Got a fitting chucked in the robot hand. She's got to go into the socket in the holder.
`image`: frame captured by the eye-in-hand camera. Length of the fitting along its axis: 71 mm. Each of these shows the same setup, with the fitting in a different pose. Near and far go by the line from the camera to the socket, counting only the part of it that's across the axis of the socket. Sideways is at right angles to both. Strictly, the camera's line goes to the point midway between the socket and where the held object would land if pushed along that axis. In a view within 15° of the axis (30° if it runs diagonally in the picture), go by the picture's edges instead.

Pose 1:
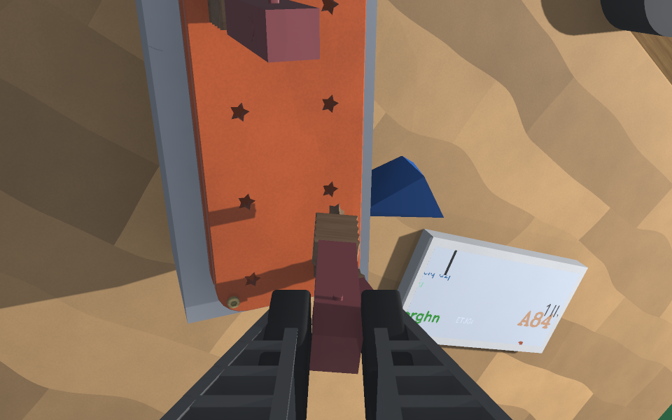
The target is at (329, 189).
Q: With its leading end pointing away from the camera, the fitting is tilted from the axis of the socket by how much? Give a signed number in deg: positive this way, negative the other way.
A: 14

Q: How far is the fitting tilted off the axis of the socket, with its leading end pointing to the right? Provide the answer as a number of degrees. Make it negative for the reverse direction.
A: 16

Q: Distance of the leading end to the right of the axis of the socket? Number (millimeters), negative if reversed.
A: -3

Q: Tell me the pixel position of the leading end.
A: (335, 210)

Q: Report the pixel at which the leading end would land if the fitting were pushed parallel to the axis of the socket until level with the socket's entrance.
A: (322, 195)

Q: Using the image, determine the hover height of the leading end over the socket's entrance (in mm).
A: 13 mm

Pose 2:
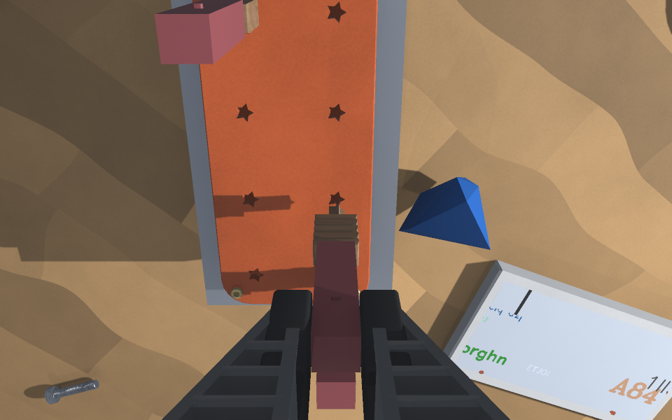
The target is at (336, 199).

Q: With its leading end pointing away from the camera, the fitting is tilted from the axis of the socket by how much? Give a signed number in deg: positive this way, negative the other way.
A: 0

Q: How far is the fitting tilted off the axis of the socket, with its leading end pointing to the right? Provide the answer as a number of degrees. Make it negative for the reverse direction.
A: 0

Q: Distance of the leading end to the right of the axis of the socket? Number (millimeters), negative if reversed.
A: 0

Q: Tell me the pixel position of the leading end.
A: (336, 210)

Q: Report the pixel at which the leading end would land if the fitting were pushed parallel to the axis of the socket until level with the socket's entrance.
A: (336, 199)

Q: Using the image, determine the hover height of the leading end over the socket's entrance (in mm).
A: 9 mm

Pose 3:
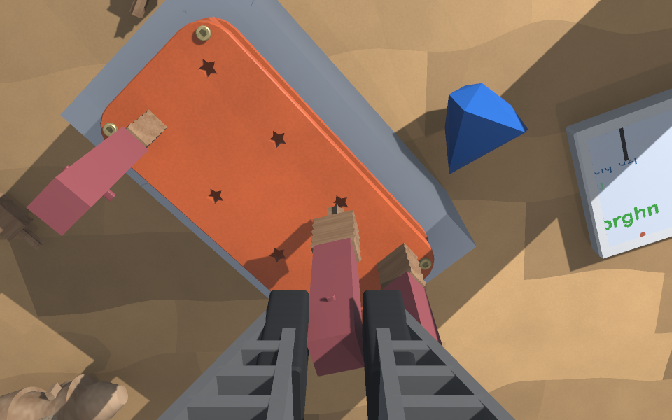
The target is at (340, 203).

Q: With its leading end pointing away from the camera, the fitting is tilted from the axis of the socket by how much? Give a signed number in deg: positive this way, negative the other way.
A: -1

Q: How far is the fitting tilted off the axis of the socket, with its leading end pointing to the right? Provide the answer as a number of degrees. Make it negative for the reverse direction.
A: 1

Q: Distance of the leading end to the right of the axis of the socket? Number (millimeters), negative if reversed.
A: -2

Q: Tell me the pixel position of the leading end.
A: (335, 210)

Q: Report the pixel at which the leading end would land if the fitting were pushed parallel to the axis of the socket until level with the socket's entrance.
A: (335, 202)

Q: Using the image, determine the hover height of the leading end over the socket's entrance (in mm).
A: 6 mm

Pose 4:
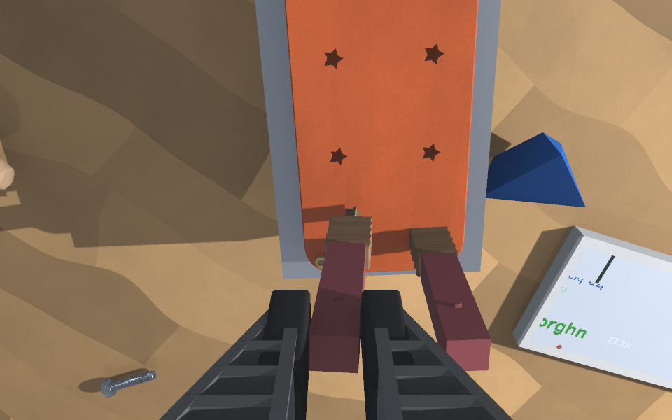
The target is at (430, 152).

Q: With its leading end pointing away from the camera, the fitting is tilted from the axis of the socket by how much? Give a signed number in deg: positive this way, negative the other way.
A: 2

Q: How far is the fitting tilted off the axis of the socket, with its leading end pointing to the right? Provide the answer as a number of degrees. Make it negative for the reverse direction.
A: 5

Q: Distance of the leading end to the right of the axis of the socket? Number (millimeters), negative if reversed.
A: -29

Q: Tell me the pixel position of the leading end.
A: (353, 212)

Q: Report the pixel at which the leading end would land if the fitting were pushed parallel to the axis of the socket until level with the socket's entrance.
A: (353, 210)

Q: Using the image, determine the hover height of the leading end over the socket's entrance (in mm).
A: 2 mm

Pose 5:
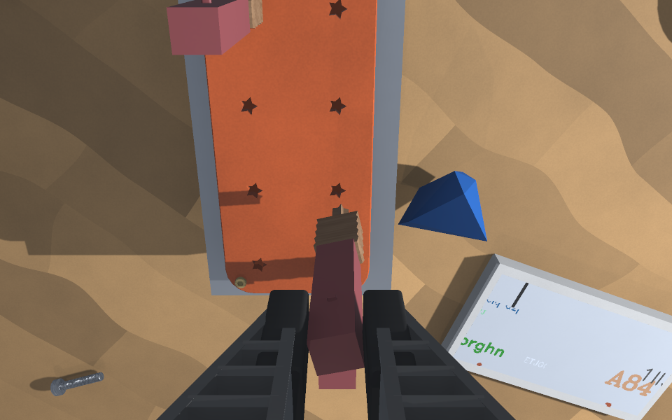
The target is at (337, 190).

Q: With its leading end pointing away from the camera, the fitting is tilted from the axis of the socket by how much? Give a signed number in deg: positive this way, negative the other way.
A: 0

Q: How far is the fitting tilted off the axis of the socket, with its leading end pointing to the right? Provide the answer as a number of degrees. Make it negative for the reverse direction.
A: 1

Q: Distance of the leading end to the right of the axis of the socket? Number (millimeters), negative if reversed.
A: 1

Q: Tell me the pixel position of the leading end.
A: (340, 210)

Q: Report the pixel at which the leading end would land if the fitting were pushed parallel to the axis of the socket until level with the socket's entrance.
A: (340, 192)

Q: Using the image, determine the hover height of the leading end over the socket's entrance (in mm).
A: 16 mm
